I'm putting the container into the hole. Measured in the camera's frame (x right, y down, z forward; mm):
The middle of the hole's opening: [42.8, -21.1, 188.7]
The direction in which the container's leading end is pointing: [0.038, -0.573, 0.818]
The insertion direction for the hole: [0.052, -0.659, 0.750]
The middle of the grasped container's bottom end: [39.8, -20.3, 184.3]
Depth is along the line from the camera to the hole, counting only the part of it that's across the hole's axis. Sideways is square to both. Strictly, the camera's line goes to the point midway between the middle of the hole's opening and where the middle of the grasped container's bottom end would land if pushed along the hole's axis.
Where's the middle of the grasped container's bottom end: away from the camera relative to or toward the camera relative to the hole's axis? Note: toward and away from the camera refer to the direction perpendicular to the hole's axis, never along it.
Toward
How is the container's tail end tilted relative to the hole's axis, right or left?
Right
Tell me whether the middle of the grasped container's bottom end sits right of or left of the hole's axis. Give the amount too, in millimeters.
2.0 mm left
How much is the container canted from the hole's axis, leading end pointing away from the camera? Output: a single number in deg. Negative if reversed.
+6
